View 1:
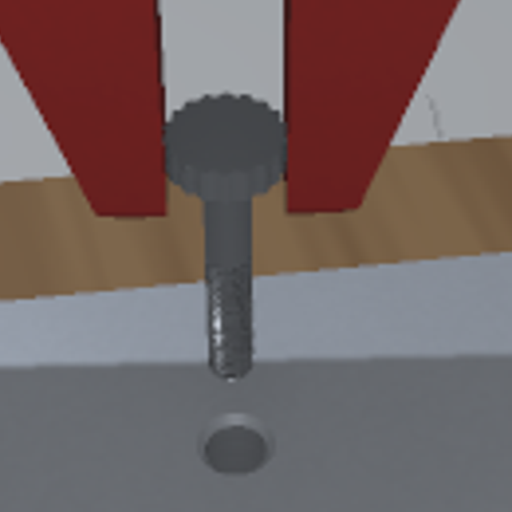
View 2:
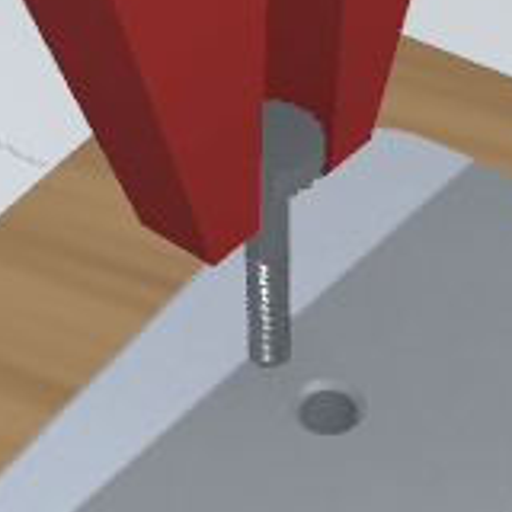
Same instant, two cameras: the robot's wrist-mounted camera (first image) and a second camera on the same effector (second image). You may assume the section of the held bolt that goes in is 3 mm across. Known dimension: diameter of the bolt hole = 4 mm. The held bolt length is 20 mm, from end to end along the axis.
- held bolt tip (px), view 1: (231, 364)
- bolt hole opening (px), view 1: (236, 443)
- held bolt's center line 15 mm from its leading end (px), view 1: (227, 194)
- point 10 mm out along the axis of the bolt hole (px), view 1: (233, 338)
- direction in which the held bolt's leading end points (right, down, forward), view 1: [0.01, 0.66, 0.75]
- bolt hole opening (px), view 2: (328, 406)
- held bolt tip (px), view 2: (269, 354)
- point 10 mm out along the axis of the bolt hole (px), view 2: (331, 306)
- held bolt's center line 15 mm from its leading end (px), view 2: (266, 193)
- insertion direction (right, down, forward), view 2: [0.01, 0.66, 0.75]
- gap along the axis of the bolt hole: 0.20 cm
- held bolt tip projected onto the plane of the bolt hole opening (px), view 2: (269, 372)
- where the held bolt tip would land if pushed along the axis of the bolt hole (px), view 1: (231, 384)
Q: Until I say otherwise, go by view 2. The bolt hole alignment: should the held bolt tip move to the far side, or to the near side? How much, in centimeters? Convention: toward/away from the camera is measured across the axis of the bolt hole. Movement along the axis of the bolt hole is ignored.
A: near side, 0.31 cm
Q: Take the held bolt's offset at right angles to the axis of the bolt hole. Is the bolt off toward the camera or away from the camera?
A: away from the camera
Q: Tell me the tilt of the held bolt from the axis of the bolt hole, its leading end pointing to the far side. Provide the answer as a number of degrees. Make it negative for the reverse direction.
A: 0
